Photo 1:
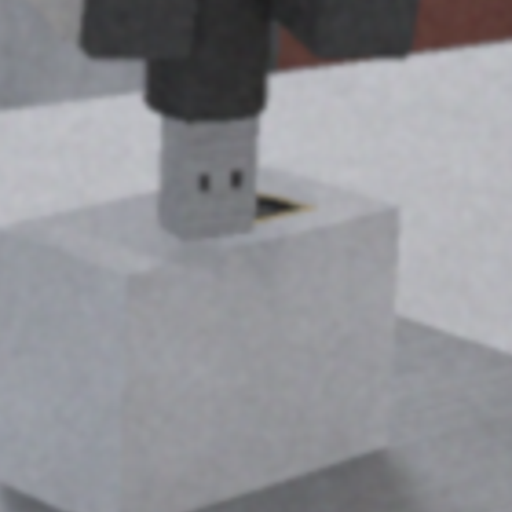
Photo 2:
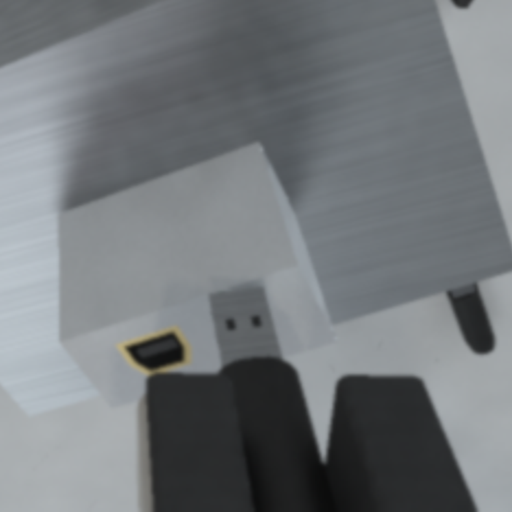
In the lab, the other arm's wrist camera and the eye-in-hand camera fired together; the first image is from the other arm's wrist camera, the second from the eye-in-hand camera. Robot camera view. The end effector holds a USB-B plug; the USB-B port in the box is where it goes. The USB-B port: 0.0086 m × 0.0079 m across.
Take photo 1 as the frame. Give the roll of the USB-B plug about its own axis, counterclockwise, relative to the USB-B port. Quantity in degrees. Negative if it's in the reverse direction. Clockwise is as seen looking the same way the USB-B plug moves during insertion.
-16

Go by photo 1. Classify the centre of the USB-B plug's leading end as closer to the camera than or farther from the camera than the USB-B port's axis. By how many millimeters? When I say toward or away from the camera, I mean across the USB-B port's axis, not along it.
18 mm closer

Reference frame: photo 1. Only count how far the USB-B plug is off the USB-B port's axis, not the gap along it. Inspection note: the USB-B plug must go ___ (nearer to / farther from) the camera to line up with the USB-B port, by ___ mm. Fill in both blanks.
Farther from, 18 mm
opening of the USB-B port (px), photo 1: [250, 206]
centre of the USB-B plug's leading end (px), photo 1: [200, 227]
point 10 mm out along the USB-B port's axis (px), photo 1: [255, 113]
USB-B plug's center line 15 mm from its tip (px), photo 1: [206, 78]
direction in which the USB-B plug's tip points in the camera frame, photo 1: [-0.03, 0.96, 0.26]
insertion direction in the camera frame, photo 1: [-0.03, 0.96, 0.26]
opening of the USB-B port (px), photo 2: [158, 352]
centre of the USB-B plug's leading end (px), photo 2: [237, 304]
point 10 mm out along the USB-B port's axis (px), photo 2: [165, 413]
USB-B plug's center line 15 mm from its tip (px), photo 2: [259, 401]
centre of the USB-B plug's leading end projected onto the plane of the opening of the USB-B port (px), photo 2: [234, 289]
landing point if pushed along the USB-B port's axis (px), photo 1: [199, 253]
